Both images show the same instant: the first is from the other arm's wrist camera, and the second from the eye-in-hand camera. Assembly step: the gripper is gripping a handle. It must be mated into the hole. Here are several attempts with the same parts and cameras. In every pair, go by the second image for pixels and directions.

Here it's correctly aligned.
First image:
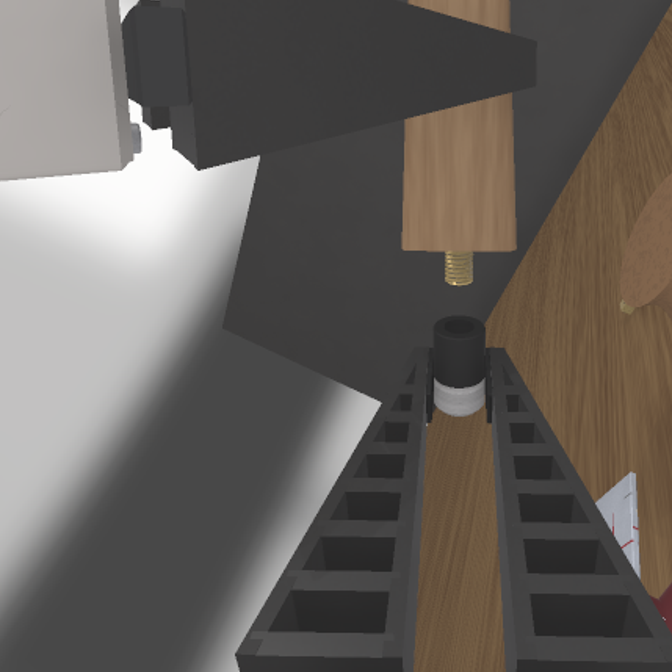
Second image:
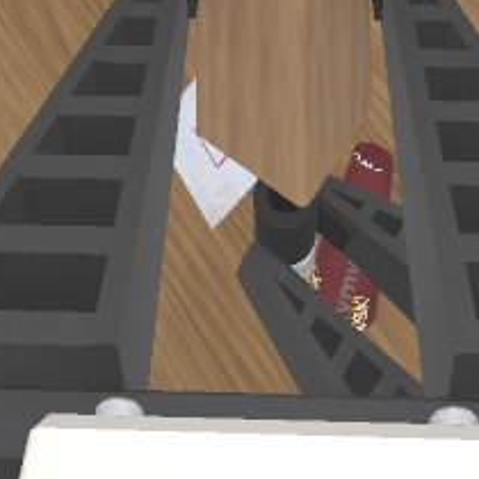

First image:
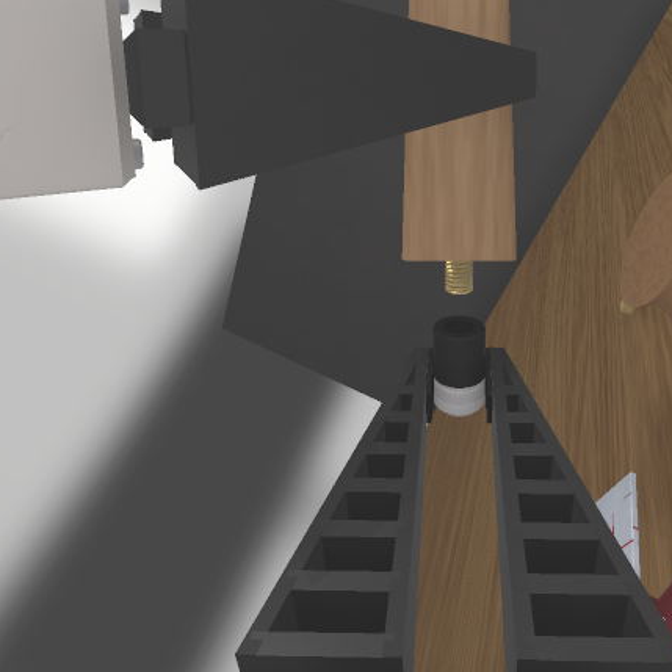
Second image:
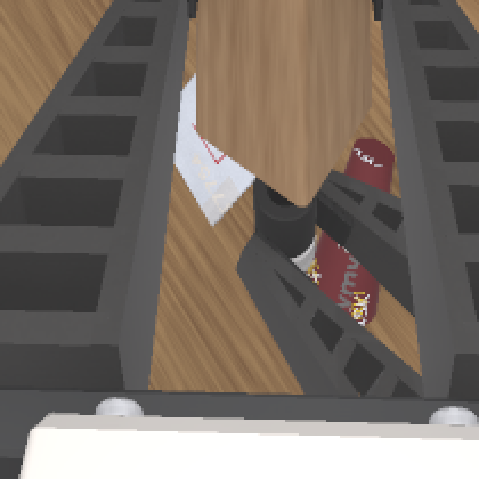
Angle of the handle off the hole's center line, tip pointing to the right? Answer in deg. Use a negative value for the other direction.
0
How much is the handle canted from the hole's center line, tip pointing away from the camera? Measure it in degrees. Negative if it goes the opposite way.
0
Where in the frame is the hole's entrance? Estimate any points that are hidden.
(285, 186)
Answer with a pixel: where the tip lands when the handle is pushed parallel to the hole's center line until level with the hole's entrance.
(285, 186)
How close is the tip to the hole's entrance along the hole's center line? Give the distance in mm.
11 mm

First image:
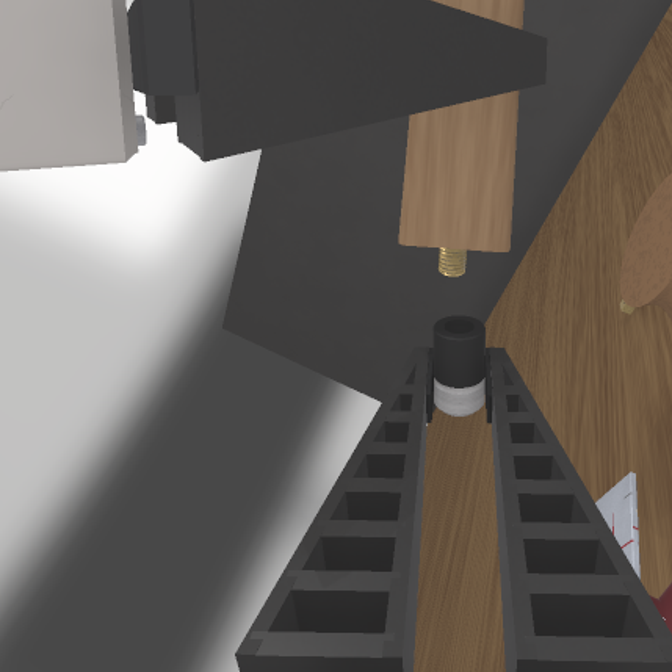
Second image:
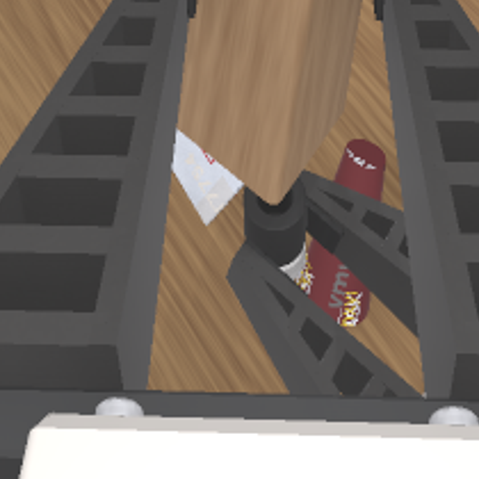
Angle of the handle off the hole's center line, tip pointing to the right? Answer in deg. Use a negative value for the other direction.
-7
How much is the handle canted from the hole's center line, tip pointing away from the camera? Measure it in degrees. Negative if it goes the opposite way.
0
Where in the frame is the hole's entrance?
(274, 195)
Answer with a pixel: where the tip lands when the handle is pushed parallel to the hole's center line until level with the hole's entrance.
(253, 191)
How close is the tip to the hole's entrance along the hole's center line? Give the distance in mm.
15 mm

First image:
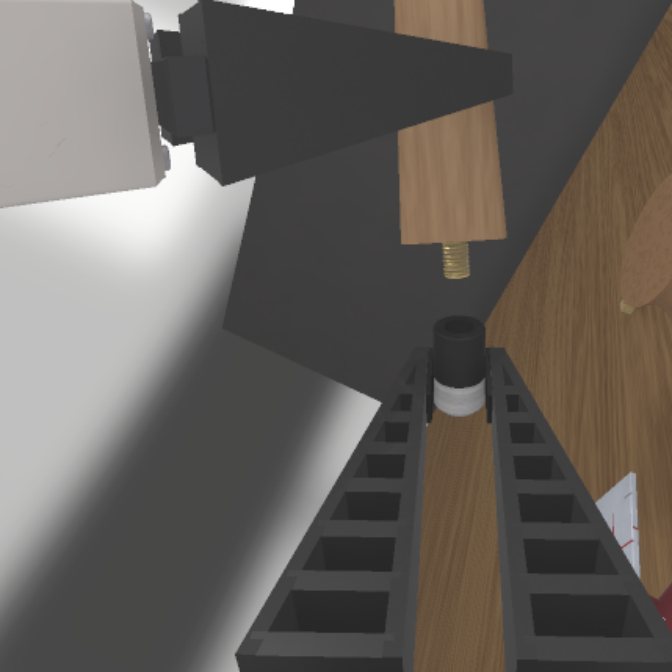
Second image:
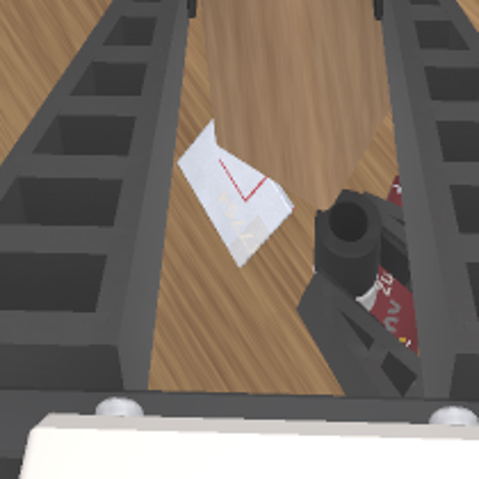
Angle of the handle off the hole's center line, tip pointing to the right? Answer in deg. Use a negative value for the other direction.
6
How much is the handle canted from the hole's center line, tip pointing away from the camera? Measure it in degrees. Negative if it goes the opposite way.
1
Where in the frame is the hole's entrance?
(348, 221)
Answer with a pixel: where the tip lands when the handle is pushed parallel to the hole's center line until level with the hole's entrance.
(308, 197)
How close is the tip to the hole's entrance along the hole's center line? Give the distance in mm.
11 mm

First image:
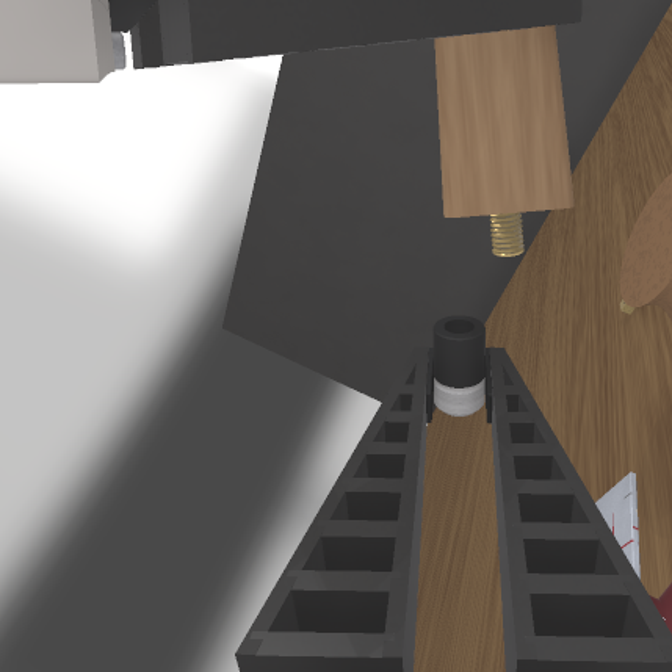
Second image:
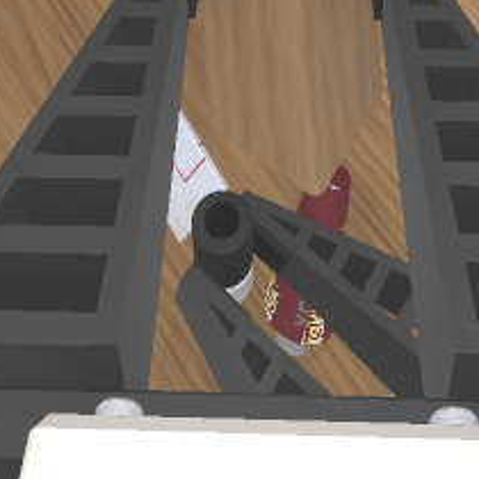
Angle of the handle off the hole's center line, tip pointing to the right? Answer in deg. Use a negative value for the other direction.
4
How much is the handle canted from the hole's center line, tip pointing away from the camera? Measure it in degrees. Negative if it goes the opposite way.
3
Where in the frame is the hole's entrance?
(221, 220)
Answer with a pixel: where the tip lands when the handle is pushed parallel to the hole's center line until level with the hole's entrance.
(300, 213)
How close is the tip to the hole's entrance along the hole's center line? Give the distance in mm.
27 mm
